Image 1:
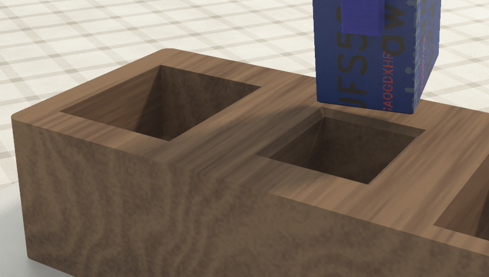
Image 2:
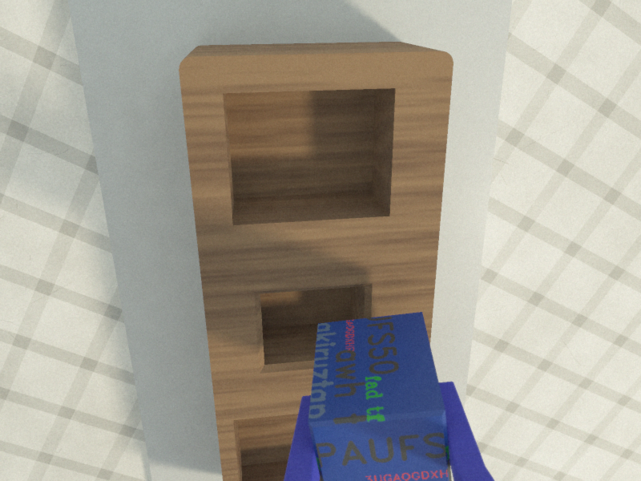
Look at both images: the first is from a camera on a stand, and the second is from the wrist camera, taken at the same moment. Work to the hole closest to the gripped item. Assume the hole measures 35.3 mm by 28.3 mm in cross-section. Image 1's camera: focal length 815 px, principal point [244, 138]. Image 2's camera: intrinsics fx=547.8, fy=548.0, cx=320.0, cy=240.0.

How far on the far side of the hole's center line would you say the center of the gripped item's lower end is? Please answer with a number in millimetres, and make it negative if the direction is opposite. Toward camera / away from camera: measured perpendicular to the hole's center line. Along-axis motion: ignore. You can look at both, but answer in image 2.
+7
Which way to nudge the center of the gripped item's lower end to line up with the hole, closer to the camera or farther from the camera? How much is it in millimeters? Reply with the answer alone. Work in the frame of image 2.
closer, 7 mm
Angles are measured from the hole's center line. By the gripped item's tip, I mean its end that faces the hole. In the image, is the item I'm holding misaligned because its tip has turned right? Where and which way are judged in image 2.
Yes
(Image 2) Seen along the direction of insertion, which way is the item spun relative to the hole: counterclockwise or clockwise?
It's spun counterclockwise.
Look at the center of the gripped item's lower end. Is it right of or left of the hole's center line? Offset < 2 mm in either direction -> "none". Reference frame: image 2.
right
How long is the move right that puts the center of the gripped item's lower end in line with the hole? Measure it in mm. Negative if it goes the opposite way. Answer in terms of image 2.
-17
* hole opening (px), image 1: [343, 141]
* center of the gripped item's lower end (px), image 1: [379, 80]
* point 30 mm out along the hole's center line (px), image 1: [350, 33]
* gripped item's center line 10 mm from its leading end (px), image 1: [380, 47]
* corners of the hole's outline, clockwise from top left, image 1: [265, 153], [324, 110], [416, 130], [365, 179]
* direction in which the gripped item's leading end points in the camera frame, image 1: [0.09, 0.83, 0.55]
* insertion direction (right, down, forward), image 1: [-0.01, 0.91, 0.41]
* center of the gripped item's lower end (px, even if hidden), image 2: [374, 350]
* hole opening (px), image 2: [314, 329]
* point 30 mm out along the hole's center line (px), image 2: [327, 384]
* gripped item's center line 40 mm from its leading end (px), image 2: [380, 440]
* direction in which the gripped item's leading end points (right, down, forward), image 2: [0.05, -0.40, 0.92]
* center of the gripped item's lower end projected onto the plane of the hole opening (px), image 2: [366, 329]
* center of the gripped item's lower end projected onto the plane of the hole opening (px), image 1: [376, 121]
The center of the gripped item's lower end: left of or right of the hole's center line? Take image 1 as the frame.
right
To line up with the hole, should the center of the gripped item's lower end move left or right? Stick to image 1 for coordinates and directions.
left
